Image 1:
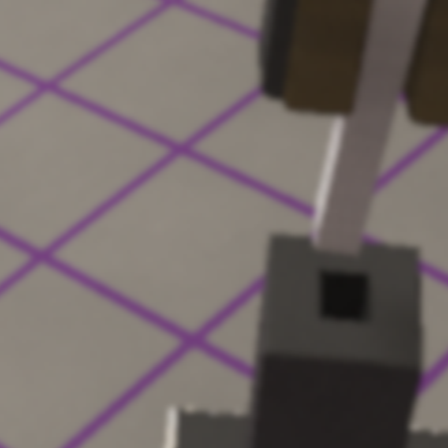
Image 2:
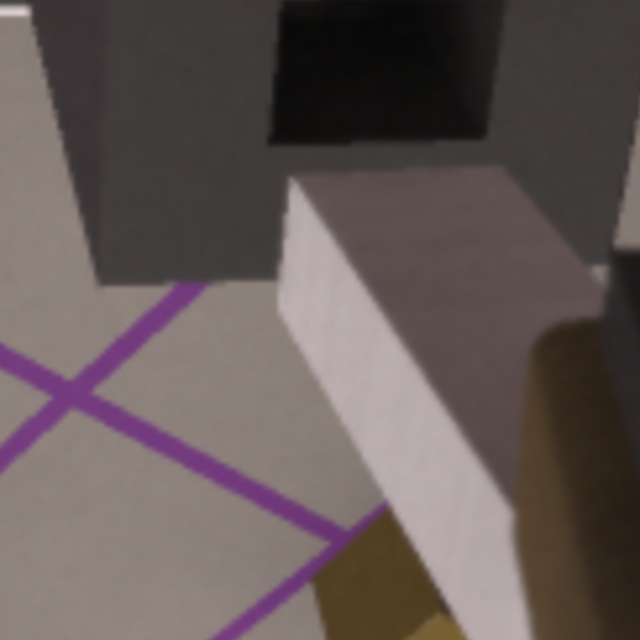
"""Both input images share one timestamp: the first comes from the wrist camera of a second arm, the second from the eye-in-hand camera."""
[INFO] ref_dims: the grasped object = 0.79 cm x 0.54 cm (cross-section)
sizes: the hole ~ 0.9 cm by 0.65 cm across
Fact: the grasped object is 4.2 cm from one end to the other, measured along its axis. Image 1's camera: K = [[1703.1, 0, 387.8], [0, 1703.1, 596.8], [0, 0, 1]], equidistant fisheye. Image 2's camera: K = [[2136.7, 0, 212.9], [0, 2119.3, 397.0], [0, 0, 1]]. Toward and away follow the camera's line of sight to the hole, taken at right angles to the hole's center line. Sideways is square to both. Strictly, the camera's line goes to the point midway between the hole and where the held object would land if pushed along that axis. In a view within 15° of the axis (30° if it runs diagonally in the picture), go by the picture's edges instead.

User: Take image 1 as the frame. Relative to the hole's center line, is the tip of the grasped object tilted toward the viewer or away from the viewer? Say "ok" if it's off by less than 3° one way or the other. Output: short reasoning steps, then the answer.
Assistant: If it were straight, the grasped object would be seen about 49° from end-on
It's seen about 45° from end-on
Its back end leans 49 - 45 = 4° toward the viewer, so its tip points away from the viewer
Answer: away
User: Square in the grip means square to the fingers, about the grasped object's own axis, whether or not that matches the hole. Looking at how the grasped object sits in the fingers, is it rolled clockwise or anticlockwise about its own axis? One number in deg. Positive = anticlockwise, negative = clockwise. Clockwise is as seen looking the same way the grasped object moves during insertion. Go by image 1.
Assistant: -5
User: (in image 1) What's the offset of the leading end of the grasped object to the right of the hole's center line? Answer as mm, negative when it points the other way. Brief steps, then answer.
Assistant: Tip at [337, 228], hole at [344, 295]
Gap along the axis ≈ 9.3 mm
Pushed straight in, it lands at [328, 283]
Its miss has a component of 18.0 px to the left
Scale that way ≈ 8.01 px/mm
Offset = 18.0 / 8.01 = 2.2 mm
Answer: -2.2
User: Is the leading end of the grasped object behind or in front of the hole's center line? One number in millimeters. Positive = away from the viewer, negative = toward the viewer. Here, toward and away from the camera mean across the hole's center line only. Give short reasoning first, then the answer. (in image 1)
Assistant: Image 1: tip at [337, 228], hole at [344, 295]
Image 2: tip at [388, 237], hole at [386, 70]
Let g be the gap along the axis, d the offset away from image 1's camera, and s the offset to the right in image 1
s ≈ -2.3 mm
In image 1 it looks 8.0 mm out along the axis: 0.73 g + 0.68 d = 8.0
In image 2 it looks 5.3 mm out along the axis: 0.51 g - 0.52 d - 0.69 s = 5.3
Solving: g = 9.2 mm, d = 1.9 mm
Answer: 1.9
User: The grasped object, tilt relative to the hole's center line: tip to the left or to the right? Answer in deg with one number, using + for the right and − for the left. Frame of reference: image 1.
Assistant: -3
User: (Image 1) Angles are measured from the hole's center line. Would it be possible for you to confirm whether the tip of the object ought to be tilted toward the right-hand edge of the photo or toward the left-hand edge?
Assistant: It ought to be tilted toward the right-hand edge.
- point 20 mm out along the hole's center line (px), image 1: [365, 172]
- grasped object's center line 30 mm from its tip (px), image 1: [383, 41]
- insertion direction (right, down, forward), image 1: [-0.14, 0.59, 0.79]
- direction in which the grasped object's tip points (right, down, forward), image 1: [-0.19, 0.52, 0.83]
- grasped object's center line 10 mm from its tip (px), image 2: [488, 380]
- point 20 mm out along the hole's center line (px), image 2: [537, 351]
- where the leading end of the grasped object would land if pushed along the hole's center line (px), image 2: [332, 118]
